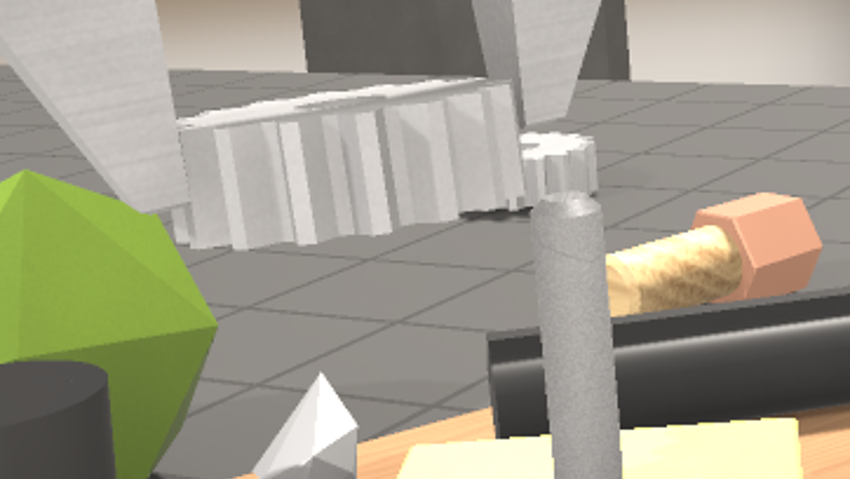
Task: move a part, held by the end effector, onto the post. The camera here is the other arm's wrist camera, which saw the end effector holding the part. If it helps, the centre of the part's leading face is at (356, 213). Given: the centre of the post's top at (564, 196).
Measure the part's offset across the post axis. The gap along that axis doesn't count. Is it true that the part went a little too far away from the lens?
No
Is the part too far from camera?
No
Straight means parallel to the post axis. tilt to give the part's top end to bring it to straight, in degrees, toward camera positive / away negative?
+4°
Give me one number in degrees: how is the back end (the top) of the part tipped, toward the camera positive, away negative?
-4°
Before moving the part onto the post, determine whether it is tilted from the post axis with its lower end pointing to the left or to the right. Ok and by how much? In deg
right, 2 degrees
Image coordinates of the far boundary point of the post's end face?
(562, 192)
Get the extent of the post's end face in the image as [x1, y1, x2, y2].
[542, 191, 586, 201]
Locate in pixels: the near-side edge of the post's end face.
(566, 201)
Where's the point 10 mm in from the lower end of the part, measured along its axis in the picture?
(345, 139)
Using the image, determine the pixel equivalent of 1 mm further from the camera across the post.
1.5
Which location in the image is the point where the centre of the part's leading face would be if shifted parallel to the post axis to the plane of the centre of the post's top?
(360, 244)
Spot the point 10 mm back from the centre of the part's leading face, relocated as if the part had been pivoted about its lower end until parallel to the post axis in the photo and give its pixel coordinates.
(348, 139)
